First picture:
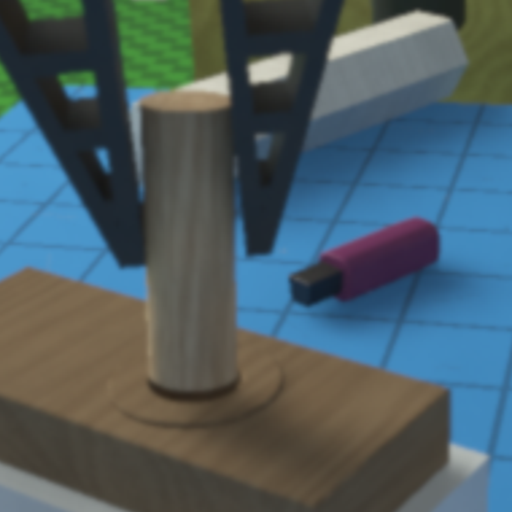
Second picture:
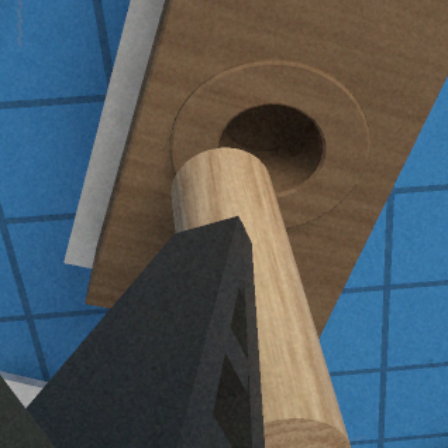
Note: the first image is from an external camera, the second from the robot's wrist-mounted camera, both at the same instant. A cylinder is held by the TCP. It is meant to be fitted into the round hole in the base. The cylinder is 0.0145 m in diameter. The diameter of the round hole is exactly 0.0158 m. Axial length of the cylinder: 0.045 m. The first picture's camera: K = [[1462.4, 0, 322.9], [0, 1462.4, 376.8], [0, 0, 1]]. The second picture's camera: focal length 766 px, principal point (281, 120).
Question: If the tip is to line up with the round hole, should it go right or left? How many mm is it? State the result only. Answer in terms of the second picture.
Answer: 8 mm right
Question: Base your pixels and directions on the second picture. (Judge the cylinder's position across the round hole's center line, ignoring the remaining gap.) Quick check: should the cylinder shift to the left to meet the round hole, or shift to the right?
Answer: It should shift to the right.
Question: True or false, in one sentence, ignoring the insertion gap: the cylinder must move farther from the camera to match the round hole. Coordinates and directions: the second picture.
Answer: False, it must not move farther from the camera.
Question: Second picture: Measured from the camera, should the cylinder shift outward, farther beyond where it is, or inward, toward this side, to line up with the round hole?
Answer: Inward
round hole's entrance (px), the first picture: (196, 378)
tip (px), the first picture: (193, 373)
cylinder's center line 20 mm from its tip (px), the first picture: (190, 257)
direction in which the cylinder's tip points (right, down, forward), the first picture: [-0.01, 0.92, 0.39]
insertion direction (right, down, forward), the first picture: [0.03, 0.87, 0.49]
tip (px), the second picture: (221, 189)
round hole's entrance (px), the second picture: (270, 152)
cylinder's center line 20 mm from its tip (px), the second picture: (240, 285)
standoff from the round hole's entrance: 5 mm
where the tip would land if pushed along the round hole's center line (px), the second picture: (221, 168)
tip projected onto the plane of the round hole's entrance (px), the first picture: (196, 401)
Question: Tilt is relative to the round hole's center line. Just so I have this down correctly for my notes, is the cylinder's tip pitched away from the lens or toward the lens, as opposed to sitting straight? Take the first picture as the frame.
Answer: Toward
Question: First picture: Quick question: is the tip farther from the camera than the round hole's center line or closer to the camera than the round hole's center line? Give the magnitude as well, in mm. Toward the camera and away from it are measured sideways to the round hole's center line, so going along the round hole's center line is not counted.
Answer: 8 mm closer
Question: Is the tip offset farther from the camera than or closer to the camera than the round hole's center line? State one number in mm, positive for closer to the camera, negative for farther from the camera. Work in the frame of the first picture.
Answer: 8
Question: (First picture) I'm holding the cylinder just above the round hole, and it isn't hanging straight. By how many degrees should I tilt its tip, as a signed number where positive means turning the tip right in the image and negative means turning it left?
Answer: 2.9°
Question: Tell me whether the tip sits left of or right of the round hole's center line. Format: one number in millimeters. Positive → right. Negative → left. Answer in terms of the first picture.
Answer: 0
